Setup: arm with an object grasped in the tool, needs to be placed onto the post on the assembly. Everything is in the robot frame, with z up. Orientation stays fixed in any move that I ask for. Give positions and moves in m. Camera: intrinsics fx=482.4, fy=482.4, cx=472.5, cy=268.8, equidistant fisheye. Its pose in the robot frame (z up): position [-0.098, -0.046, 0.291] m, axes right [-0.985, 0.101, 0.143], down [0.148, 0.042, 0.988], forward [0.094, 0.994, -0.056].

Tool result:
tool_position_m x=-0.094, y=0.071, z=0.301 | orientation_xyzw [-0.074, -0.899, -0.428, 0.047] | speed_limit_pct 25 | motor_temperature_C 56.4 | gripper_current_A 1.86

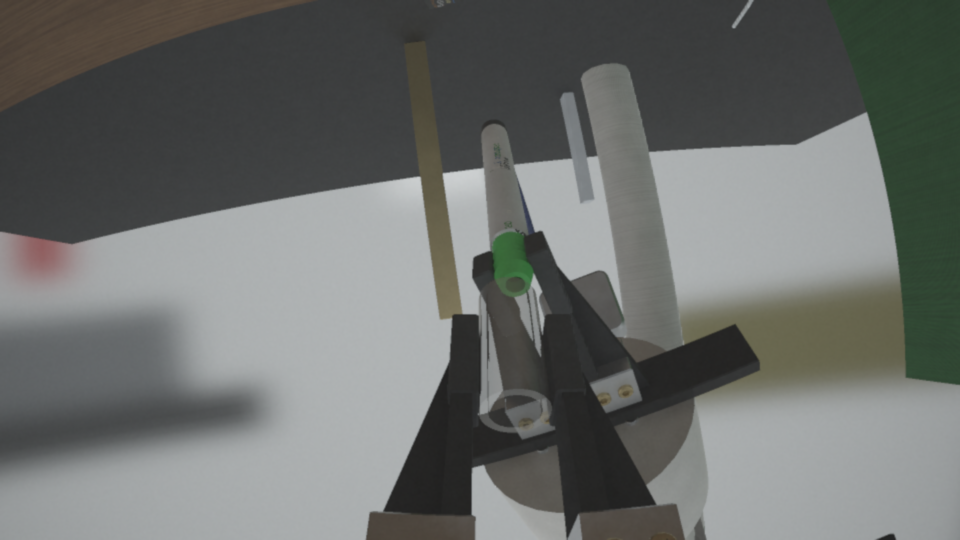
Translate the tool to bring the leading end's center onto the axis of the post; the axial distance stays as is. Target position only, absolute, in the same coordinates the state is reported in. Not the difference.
x=-0.097, y=0.071, z=0.301
